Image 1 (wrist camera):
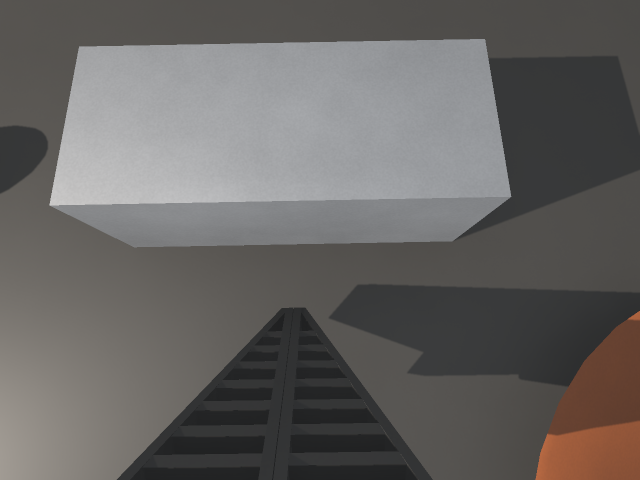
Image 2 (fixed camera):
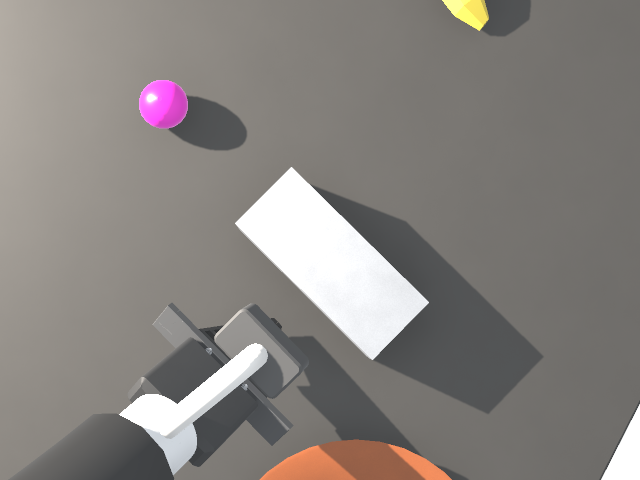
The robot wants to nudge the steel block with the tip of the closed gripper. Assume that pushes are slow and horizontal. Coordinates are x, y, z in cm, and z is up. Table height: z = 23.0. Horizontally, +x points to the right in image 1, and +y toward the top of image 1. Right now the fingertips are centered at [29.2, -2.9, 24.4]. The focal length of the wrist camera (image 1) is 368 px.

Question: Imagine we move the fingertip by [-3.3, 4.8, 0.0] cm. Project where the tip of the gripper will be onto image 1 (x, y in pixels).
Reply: [214, 198]

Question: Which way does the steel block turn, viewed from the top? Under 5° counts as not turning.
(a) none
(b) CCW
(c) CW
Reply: c
